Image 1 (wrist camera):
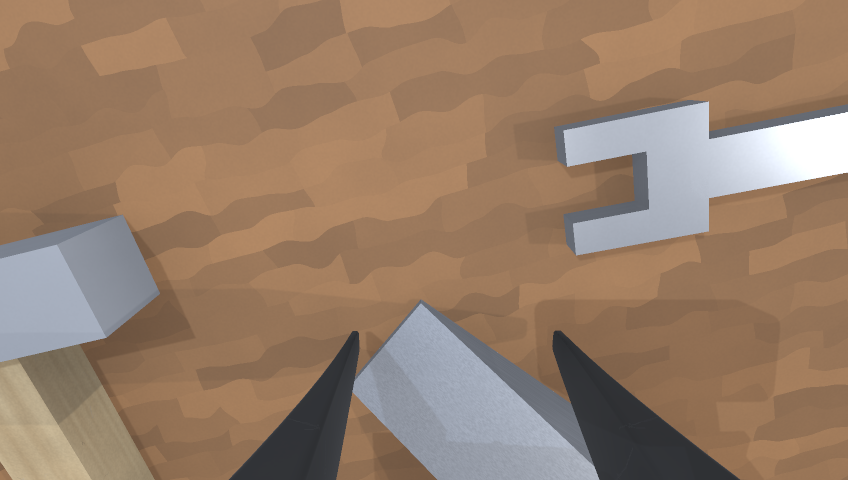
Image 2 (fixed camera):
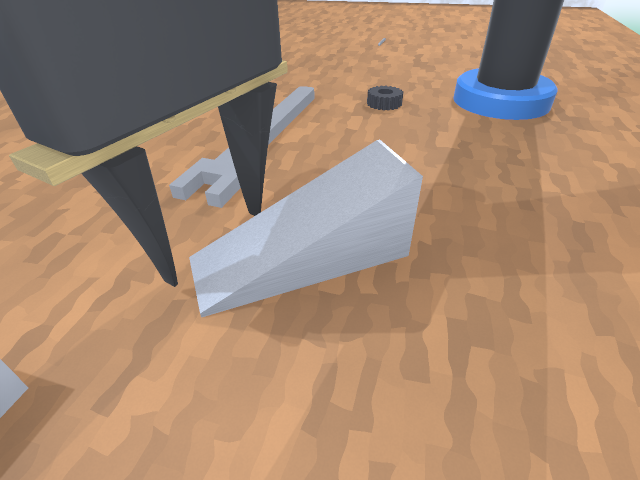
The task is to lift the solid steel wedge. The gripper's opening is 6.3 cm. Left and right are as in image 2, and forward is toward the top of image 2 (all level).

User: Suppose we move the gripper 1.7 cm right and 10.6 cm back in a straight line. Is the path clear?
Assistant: No
